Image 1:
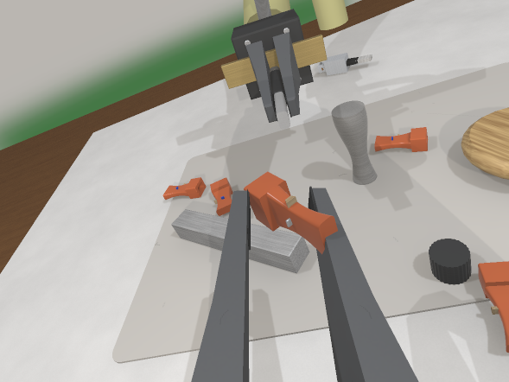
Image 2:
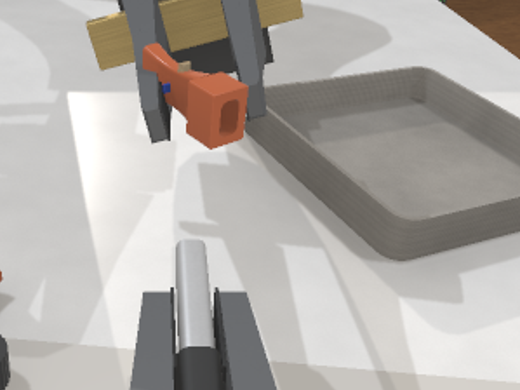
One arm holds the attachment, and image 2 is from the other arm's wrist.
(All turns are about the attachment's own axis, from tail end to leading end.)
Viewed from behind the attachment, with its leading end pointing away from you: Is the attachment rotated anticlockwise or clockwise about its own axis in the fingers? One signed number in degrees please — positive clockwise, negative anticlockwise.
-20

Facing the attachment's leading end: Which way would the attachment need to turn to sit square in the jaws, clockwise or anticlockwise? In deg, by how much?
anticlockwise, 20°

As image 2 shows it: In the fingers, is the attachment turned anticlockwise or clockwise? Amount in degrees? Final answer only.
clockwise, 20°
